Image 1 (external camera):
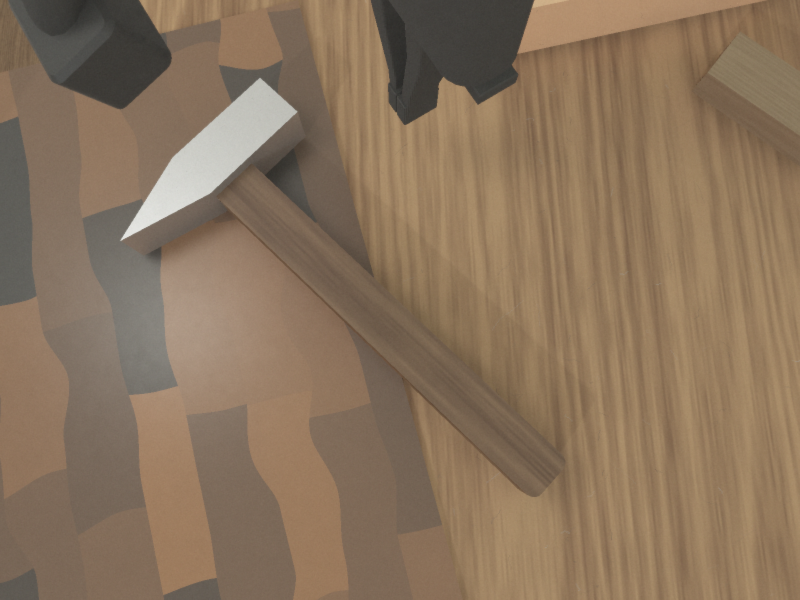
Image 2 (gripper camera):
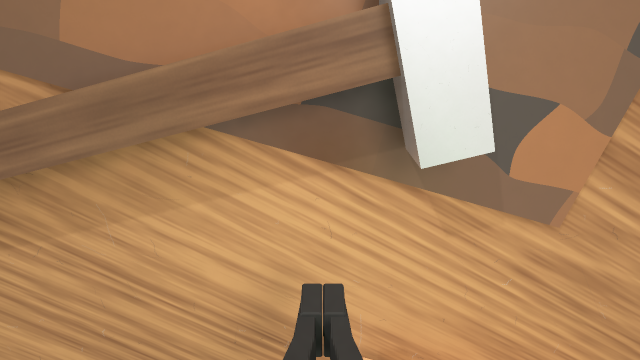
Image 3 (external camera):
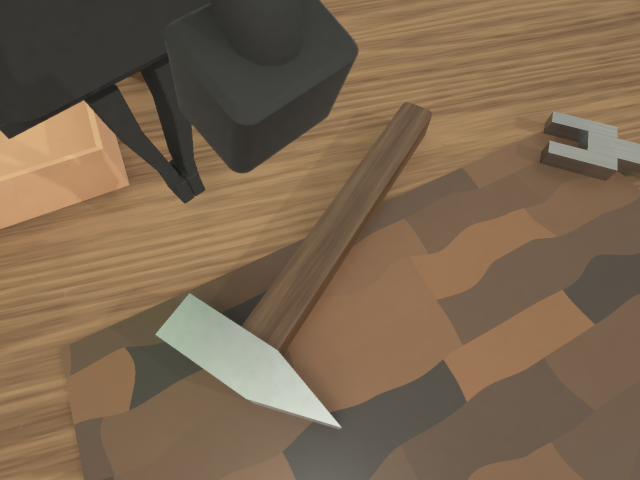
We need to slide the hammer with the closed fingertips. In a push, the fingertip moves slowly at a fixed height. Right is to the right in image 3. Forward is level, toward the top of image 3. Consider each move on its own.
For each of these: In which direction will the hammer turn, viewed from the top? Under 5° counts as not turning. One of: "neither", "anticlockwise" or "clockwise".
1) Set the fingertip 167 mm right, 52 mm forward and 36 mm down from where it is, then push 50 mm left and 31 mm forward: anticlockwise
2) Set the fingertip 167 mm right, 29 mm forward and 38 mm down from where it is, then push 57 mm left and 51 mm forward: anticlockwise
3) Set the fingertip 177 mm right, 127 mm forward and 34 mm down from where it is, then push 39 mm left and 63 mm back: neither
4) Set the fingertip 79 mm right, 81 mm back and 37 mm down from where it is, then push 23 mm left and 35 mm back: clockwise
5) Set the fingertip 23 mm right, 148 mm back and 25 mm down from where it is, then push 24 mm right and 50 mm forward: anticlockwise
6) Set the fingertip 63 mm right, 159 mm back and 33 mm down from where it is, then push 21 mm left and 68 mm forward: neither
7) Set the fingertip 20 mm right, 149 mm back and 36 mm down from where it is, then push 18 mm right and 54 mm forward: neither
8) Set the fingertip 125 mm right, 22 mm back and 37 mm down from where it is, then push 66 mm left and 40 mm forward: anticlockwise
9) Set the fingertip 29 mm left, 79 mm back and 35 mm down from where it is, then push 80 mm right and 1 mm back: neither
